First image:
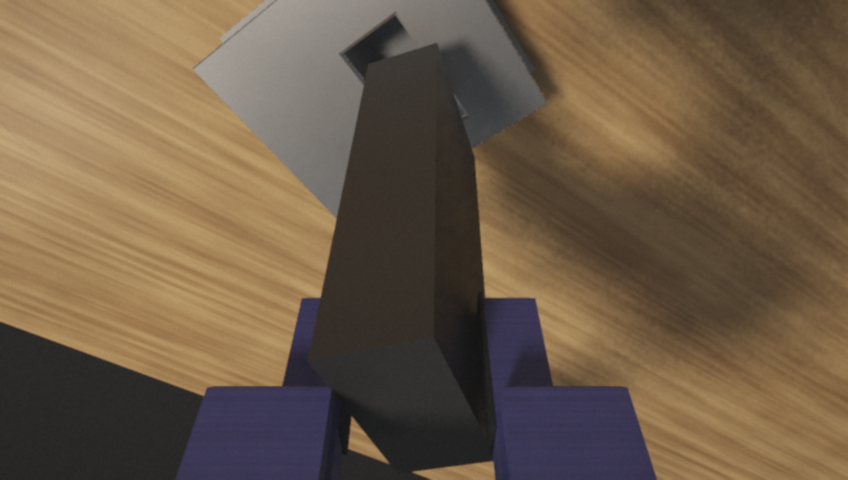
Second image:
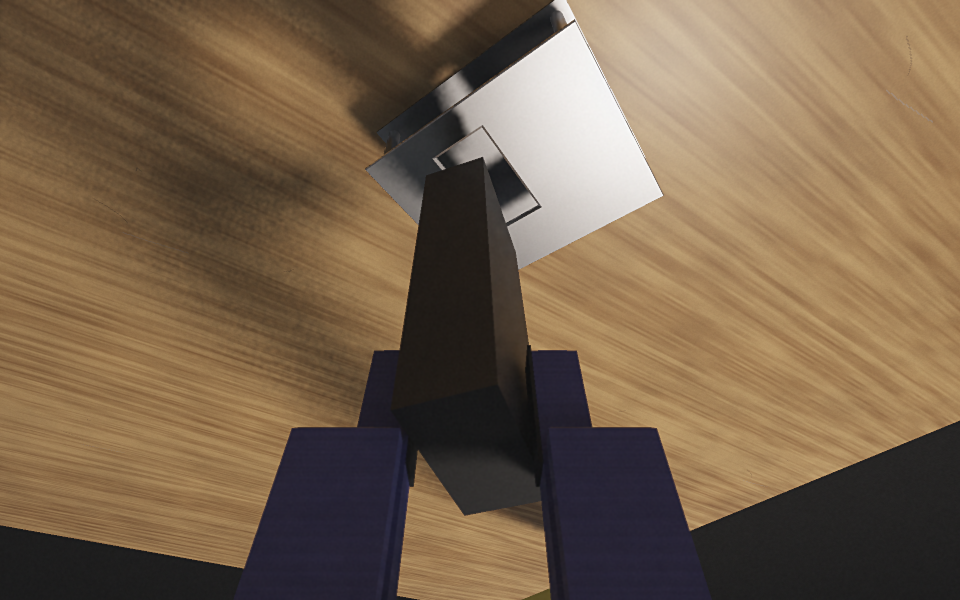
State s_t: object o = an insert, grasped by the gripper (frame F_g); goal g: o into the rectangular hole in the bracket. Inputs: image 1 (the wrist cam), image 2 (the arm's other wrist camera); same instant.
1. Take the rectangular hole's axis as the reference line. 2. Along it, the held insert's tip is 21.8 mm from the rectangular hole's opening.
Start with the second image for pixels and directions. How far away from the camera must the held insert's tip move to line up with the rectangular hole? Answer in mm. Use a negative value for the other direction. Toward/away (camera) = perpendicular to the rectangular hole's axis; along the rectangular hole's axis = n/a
-0.1

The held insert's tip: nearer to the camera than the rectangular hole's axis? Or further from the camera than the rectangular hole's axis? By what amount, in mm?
0.1 mm further

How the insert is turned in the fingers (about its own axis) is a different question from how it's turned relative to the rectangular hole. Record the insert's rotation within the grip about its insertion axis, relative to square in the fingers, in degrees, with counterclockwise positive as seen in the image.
+18°

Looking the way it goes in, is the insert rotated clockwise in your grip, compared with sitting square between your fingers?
No

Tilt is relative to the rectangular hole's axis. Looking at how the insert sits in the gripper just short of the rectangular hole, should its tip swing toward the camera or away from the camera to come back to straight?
Its tip should swing 6° toward the camera.

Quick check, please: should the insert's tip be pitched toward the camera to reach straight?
Yes

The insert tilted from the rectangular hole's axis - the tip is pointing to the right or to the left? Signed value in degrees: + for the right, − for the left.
-1

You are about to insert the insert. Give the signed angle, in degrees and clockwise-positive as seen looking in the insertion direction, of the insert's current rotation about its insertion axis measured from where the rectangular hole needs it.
+16°
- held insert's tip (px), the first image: (424, 113)
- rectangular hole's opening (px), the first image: (406, 86)
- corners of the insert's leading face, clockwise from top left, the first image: (368, 64), (436, 42), (474, 157), (414, 173)
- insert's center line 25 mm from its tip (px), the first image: (422, 161)
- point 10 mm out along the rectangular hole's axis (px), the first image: (405, 98)
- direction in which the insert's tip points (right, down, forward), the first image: [0.02, -0.68, 0.73]
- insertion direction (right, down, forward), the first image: [0.00, -0.60, 0.80]
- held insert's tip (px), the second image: (473, 216)
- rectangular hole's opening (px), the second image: (489, 183)
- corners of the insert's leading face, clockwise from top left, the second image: (426, 175), (483, 156), (515, 252), (465, 266)
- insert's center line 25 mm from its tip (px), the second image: (474, 253)
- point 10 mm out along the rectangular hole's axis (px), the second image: (489, 197)
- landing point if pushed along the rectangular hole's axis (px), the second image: (473, 184)
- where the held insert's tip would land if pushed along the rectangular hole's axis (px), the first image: (424, 85)
